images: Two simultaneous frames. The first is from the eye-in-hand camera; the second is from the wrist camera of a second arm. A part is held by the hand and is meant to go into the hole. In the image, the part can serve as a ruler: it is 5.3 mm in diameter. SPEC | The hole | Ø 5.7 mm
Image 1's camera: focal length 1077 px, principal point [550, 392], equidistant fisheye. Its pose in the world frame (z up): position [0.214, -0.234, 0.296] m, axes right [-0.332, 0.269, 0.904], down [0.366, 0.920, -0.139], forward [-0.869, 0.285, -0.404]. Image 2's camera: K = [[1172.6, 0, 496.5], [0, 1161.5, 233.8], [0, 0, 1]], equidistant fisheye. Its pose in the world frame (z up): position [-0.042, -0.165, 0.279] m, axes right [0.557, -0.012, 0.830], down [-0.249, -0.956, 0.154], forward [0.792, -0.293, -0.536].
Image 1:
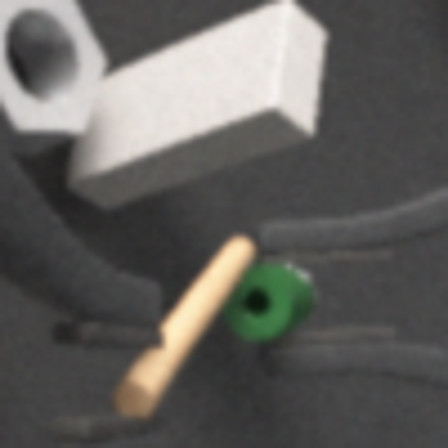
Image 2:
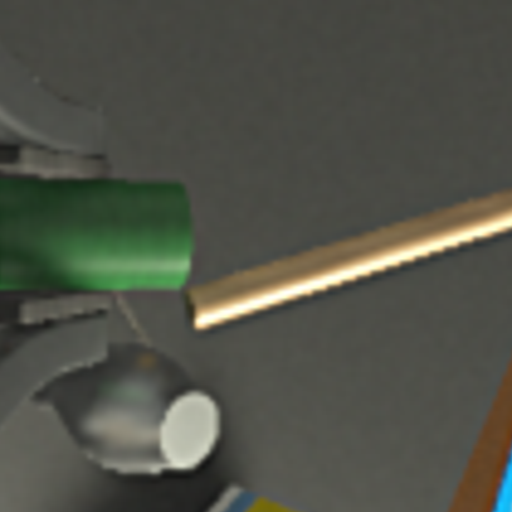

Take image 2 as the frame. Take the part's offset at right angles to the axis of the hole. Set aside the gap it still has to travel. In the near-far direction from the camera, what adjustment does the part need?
Move it nearer the camera.

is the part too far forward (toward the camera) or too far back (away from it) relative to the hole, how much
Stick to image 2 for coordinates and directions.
too far back, 3 mm

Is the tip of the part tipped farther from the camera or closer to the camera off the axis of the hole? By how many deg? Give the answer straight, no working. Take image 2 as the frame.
farther, 2°

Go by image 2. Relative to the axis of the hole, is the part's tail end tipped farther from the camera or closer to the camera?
closer

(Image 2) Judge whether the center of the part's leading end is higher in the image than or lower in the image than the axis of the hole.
lower

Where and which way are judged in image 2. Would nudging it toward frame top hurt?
No

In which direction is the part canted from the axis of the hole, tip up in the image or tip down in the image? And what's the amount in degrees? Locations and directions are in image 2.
down, 16°

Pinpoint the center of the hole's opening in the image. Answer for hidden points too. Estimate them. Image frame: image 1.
[256, 303]

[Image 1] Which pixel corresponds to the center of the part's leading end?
[240, 252]

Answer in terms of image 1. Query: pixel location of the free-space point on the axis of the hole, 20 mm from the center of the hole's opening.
[230, 307]

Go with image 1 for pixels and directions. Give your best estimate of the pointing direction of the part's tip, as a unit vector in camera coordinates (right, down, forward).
[-0.08, -0.38, 0.92]

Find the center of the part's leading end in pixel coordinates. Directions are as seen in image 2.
[190, 309]

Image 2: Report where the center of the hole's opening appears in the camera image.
[176, 234]

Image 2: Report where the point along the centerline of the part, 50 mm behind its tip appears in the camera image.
[505, 208]

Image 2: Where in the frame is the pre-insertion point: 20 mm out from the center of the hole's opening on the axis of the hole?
[318, 234]

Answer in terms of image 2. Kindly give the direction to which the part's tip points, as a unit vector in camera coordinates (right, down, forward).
[-0.83, 0.27, -0.49]

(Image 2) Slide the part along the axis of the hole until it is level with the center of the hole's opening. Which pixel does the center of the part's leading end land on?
[172, 309]

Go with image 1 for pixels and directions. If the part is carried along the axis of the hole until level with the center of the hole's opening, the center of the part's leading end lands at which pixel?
[243, 252]
